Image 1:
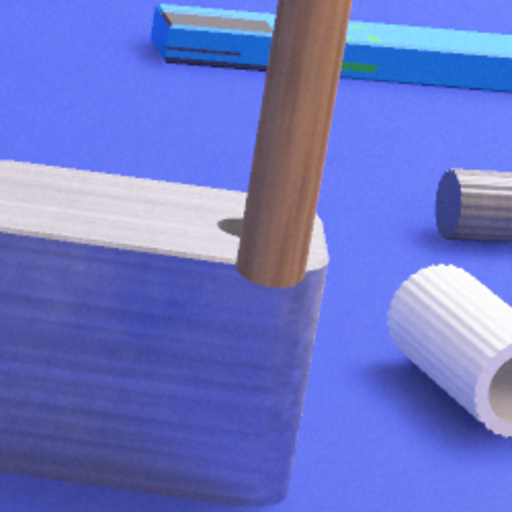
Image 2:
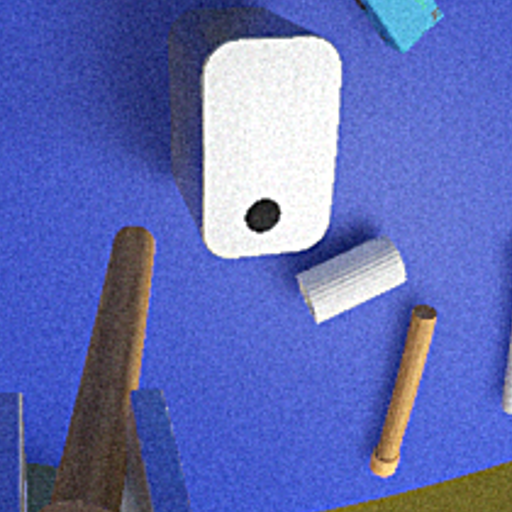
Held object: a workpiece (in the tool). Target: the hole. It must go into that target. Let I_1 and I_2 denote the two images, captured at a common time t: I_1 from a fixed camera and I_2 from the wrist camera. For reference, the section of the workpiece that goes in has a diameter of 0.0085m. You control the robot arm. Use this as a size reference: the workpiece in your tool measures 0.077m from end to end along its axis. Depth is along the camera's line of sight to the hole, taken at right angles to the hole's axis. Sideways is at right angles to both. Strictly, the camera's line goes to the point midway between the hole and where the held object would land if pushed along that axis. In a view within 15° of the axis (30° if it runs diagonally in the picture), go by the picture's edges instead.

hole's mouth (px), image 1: (250, 229)
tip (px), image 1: (270, 268)
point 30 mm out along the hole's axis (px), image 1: (286, 10)
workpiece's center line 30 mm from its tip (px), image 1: (306, 54)
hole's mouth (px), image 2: (263, 215)
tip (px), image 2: (134, 243)
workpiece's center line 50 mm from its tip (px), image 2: (102, 421)
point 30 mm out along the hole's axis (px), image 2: (315, 294)
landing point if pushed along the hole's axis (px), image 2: (130, 232)
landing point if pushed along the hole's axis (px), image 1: (264, 304)

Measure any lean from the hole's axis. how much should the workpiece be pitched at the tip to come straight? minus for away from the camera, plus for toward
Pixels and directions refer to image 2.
+6.3°

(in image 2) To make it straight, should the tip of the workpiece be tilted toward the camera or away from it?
The tip should be tilted 6.3° toward the camera.
